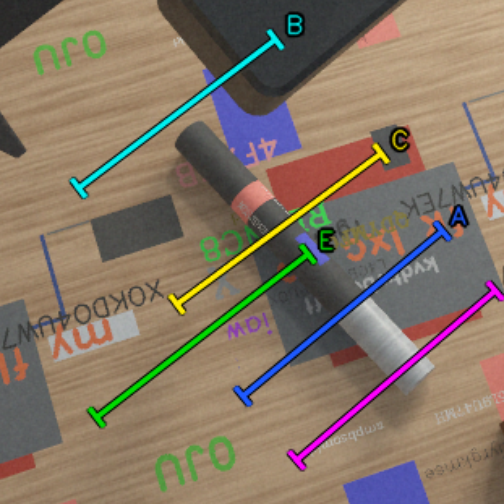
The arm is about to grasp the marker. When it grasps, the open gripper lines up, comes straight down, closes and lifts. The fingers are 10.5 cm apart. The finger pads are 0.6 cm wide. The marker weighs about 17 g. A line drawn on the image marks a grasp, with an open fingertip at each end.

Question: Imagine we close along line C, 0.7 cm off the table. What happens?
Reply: It's held firmly, and lifts cleanly.
